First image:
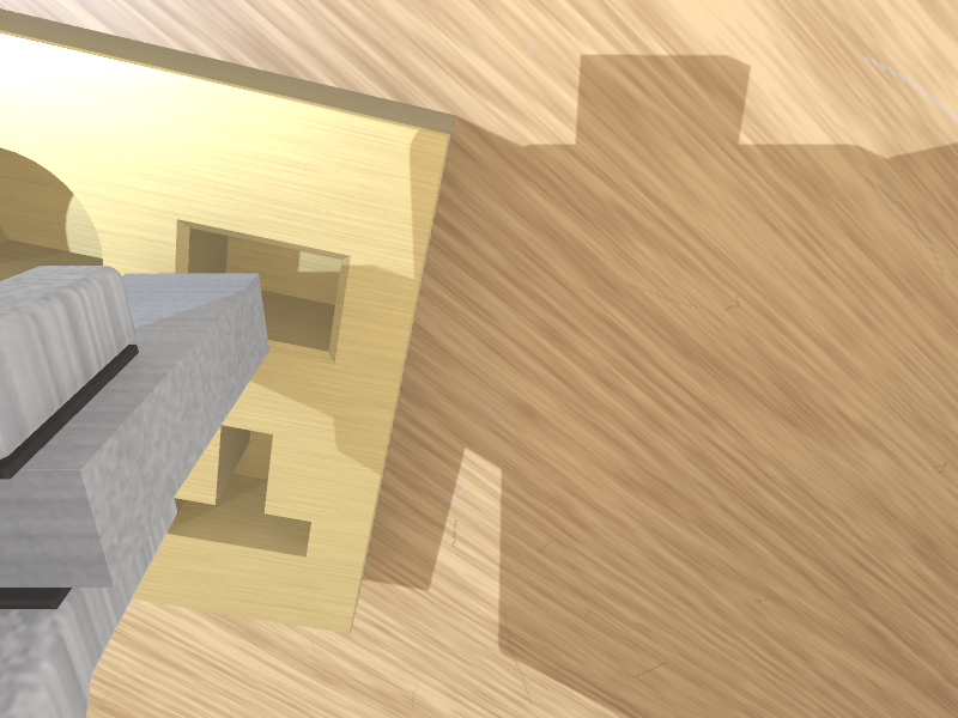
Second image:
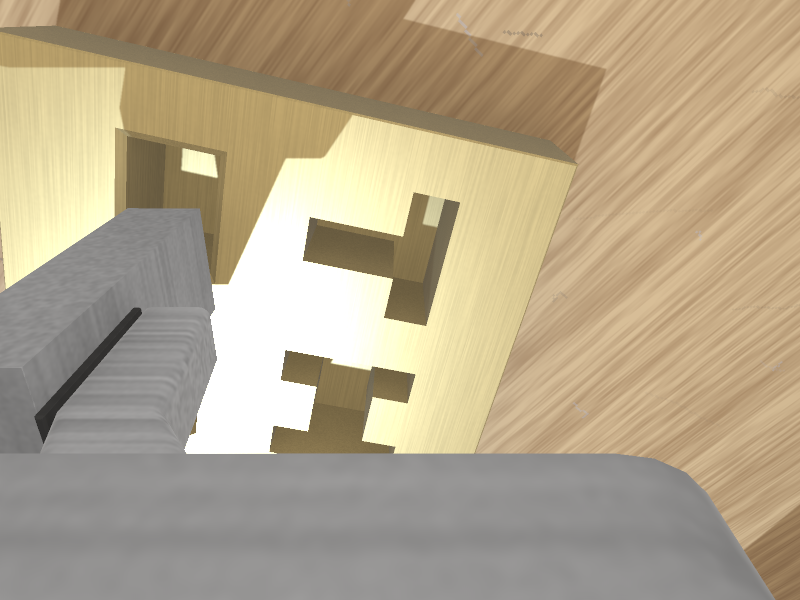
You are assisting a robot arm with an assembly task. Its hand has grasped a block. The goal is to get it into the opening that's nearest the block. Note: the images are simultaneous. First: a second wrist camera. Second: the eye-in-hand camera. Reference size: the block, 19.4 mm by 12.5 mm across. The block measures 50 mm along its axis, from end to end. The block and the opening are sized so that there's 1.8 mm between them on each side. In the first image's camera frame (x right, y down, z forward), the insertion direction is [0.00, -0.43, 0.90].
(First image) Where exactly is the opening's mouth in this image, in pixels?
[259, 295]
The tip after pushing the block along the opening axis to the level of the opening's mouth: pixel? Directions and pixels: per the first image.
[209, 302]
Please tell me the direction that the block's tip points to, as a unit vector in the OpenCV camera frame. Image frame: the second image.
[0.02, -0.43, 0.90]
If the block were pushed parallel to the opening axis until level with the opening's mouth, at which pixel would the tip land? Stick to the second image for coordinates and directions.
[181, 251]
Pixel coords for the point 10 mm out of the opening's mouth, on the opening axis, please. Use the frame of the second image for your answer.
[146, 229]
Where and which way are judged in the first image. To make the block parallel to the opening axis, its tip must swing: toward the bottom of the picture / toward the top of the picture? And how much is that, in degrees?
up, 1°
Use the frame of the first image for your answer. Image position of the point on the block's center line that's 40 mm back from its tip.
[50, 464]
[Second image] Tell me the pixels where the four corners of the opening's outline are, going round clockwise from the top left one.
[123, 137], [218, 158], [208, 276], [121, 259]
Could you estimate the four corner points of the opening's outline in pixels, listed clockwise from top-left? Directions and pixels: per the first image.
[186, 230], [340, 262], [326, 355], [182, 326]
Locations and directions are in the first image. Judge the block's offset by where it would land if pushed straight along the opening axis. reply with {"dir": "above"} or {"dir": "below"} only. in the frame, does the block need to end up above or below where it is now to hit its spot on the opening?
{"dir": "above"}
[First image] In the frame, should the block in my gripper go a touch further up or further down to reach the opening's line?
up
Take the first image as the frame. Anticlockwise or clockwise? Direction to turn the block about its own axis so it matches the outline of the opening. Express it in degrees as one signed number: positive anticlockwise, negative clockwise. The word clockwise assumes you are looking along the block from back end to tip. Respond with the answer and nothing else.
-13
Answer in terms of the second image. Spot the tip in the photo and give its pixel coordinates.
[173, 260]
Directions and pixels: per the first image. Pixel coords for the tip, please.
[199, 312]
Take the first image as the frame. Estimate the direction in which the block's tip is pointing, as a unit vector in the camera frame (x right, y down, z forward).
[-0.01, -0.42, 0.91]
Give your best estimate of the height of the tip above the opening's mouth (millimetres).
4.3 mm
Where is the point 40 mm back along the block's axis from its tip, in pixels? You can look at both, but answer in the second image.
[45, 390]
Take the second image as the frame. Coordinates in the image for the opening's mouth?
[168, 210]
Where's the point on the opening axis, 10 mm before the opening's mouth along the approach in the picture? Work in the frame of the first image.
[239, 321]
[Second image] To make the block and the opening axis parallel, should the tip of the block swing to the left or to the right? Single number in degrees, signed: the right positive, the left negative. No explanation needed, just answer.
-1
